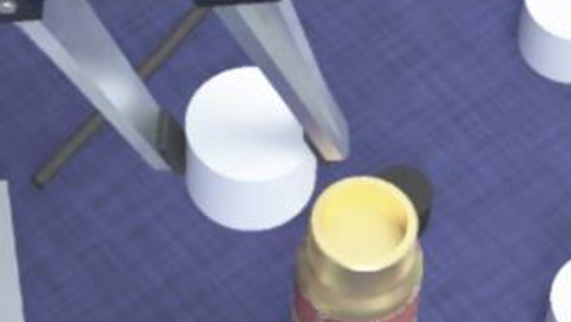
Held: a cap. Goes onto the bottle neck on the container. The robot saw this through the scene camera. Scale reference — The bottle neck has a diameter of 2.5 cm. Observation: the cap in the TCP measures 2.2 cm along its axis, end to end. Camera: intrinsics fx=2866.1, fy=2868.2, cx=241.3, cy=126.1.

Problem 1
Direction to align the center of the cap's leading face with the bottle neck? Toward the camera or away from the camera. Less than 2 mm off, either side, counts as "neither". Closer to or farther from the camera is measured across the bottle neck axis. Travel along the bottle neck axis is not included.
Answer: toward

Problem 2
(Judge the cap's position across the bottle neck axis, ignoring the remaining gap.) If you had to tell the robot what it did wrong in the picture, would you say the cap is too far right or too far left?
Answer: I'd say it's too far left.

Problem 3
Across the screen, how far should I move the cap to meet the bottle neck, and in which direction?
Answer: 26.7 mm to the right

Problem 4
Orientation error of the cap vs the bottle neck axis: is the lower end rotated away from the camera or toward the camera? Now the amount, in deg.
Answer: 0 degrees

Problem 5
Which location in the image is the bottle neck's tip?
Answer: x=363, y=221

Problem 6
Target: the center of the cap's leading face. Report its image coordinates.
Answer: x=250, y=174

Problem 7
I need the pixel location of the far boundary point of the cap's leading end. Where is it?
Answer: x=254, y=120

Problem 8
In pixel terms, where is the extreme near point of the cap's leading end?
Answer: x=245, y=230

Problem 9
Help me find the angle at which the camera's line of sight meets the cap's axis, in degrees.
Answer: 31 degrees

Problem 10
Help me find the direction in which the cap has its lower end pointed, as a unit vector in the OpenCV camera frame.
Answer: [-0.02, 0.53, 0.85]

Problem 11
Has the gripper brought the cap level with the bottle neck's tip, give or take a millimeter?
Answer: no

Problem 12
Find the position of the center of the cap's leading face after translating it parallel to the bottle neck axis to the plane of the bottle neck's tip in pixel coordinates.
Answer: x=249, y=201

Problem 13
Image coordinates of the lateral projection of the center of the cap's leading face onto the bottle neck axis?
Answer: x=366, y=195
